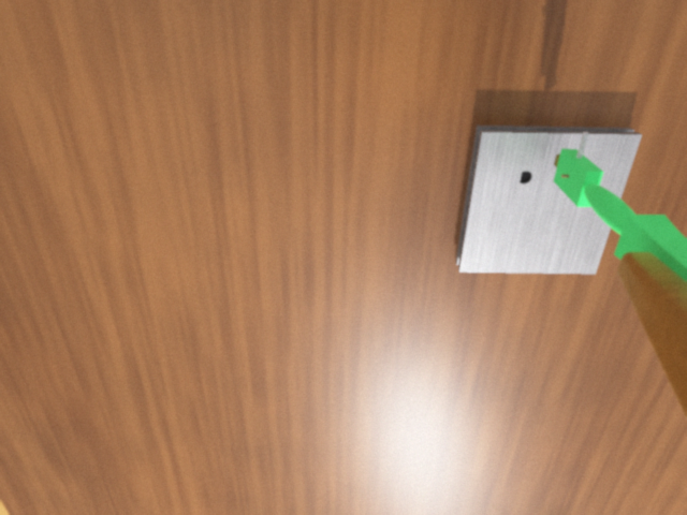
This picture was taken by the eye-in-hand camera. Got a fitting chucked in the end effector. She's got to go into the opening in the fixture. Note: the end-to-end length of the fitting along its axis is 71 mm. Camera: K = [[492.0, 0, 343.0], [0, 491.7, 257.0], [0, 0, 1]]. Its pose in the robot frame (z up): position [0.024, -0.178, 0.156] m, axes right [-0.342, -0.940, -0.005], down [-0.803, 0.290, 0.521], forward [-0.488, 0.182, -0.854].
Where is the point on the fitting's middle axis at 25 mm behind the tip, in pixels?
(594, 193)

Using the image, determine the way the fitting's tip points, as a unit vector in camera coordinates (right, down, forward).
[0.01, -0.52, 0.86]

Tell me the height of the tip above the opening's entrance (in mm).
5.7

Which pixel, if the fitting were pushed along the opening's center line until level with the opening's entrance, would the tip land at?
(551, 153)

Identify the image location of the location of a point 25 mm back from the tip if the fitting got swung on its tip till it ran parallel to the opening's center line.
(594, 193)

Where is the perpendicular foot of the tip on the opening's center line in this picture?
(530, 184)

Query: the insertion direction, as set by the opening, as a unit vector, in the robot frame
[0.00, 0.00, -1.00]

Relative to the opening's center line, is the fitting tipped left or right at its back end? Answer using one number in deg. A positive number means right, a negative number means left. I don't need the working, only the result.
0.0

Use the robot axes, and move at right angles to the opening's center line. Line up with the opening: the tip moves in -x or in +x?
-x

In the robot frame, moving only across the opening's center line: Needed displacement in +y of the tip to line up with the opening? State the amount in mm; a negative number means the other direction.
9.1

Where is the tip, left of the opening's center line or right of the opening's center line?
right

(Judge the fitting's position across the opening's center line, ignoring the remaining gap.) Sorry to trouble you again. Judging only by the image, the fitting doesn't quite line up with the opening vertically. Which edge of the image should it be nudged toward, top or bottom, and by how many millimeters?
Bottom, 8.0 mm
